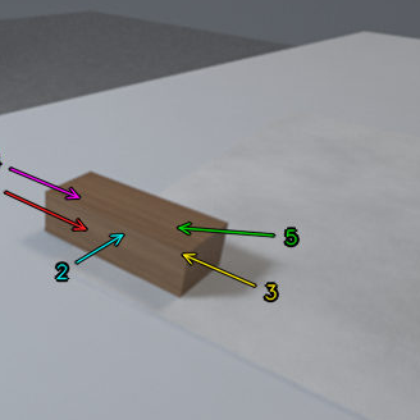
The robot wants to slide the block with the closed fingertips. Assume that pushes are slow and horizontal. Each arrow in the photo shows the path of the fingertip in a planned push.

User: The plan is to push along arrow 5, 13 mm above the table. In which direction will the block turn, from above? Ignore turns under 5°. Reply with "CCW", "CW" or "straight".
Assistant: CW
